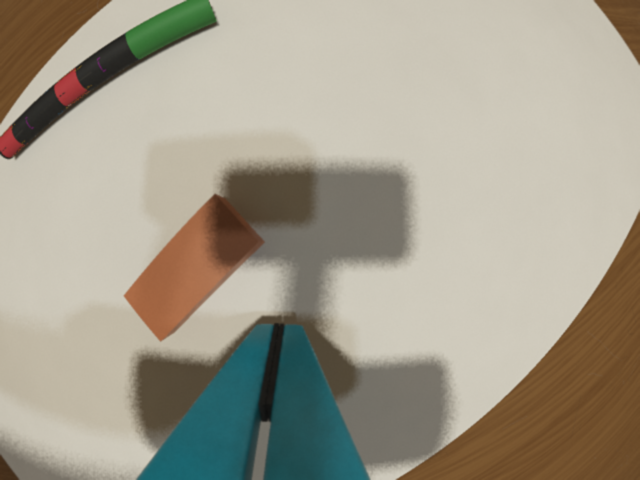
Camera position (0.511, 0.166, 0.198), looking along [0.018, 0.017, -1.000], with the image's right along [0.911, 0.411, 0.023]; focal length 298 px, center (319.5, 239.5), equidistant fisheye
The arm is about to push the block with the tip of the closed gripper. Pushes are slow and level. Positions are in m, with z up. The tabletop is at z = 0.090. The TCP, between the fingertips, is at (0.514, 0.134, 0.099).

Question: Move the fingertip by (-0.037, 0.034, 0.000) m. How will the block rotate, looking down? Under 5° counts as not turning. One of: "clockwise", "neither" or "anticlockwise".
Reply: anticlockwise

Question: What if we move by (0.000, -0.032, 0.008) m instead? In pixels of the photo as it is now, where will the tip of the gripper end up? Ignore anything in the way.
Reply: (243, 413)
